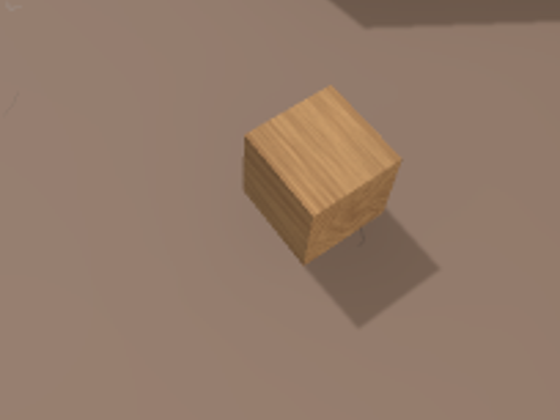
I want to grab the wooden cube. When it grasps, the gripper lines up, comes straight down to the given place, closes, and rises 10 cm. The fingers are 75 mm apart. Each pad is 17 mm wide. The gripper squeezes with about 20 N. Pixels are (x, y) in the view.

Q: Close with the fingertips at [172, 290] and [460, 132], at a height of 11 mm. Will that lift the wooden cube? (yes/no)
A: yes
